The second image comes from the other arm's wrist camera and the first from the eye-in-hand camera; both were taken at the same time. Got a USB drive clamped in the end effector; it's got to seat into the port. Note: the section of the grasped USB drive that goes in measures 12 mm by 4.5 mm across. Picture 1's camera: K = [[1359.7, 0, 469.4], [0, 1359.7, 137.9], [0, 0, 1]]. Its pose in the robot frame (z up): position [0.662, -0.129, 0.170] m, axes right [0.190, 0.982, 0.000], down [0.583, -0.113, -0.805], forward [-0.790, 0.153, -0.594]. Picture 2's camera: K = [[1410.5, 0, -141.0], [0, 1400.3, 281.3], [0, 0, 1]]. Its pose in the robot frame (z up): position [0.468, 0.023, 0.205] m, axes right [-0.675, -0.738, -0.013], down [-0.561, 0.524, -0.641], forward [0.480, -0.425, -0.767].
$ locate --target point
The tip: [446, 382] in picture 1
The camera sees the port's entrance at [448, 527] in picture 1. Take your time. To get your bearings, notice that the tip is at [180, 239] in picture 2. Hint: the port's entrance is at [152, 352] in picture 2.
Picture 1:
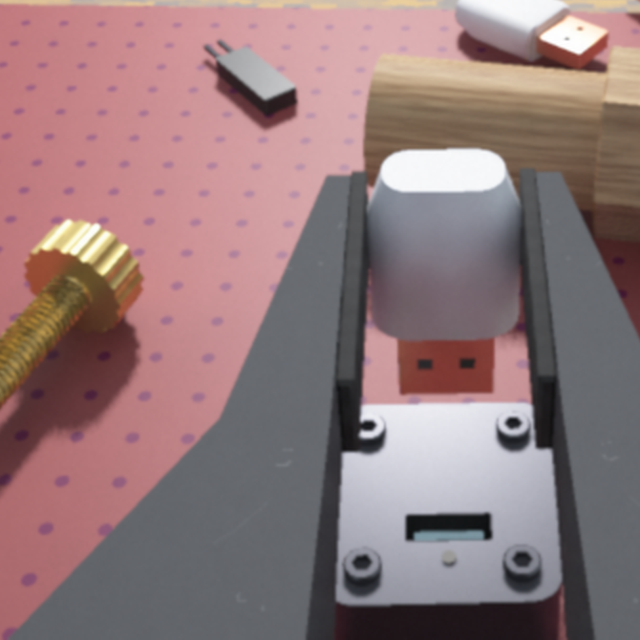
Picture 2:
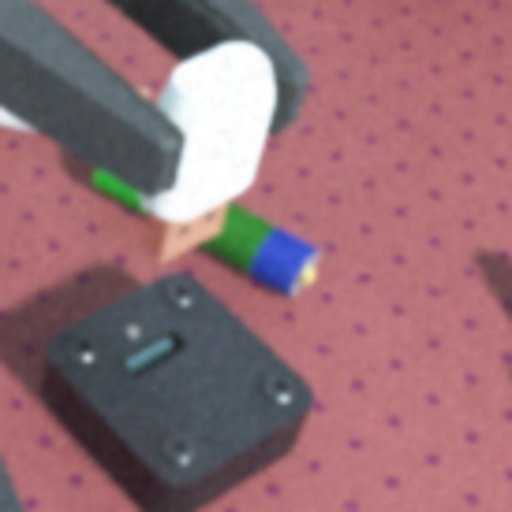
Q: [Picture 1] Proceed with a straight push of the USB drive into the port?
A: Yes. It's lined up and straight, so guide it straight in.

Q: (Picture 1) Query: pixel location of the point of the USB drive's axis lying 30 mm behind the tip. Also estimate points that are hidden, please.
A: [443, 199]

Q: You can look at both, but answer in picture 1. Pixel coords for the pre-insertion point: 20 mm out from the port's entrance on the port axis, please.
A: [447, 430]

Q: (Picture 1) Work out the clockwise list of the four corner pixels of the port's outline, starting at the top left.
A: [405, 514], [491, 512], [492, 540], [404, 542]

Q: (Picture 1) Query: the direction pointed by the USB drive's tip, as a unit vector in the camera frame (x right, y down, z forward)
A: [0.00, 0.80, 0.59]

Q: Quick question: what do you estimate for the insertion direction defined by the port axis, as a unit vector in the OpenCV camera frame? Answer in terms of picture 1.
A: [0.00, 0.80, 0.59]

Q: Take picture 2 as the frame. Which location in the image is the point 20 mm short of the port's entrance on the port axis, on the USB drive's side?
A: [171, 277]

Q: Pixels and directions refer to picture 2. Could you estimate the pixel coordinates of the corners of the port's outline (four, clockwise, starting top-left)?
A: [115, 359], [171, 328], [189, 346], [134, 378]

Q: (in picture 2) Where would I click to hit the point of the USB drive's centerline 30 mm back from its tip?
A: [216, 95]

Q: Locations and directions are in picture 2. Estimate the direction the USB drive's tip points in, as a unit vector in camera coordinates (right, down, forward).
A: [0.01, 0.64, 0.77]

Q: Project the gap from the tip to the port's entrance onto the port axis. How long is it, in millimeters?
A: 29.1 mm

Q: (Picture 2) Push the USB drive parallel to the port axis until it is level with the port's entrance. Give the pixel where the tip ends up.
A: [152, 352]

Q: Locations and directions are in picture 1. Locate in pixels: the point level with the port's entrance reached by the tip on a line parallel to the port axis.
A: [448, 527]
